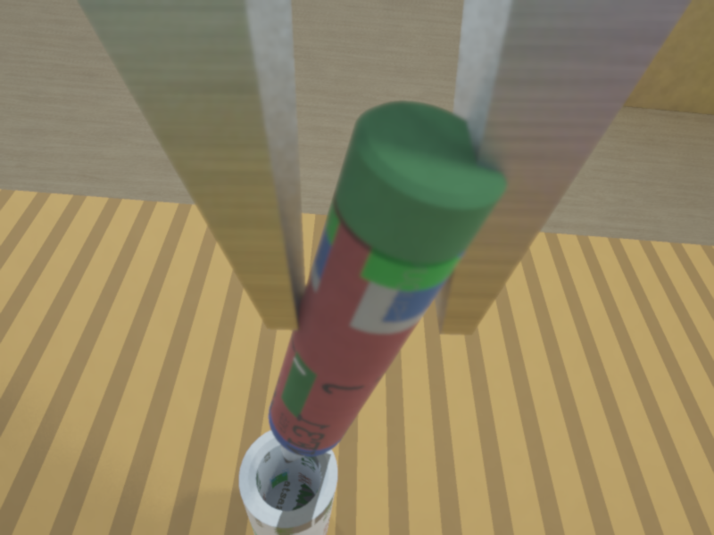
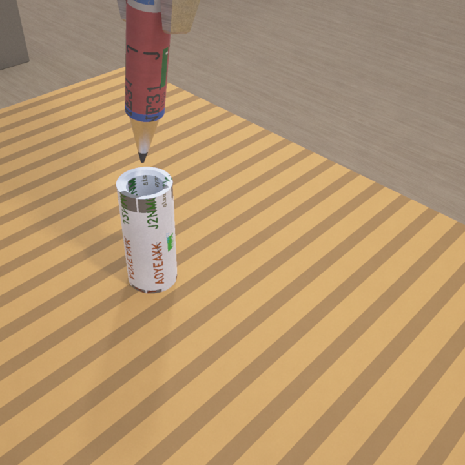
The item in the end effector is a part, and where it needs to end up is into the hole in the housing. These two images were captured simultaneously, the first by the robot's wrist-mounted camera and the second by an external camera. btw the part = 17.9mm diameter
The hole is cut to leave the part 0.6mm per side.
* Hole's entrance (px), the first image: (288, 473)
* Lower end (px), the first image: (287, 459)
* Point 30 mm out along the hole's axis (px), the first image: (286, 434)
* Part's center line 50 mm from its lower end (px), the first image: (327, 376)
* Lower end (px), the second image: (142, 162)
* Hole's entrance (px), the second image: (144, 182)
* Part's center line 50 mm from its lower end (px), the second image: (146, 71)
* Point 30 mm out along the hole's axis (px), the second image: (139, 129)
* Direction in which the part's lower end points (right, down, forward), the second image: [-0.15, 0.68, 0.72]
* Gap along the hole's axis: 12.2 mm
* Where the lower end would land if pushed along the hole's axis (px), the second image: (144, 182)
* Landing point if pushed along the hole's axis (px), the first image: (288, 474)
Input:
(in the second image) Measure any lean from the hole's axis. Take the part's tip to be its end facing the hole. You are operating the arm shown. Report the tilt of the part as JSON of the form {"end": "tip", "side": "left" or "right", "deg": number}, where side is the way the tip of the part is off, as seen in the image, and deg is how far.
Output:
{"end": "tip", "side": "left", "deg": 6}
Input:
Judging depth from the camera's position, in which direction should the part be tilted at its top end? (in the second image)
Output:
Away from the camera's position
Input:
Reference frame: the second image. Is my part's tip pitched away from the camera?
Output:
Yes.
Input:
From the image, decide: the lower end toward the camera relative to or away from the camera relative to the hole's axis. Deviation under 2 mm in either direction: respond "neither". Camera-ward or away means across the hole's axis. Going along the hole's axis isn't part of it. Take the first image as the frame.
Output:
neither
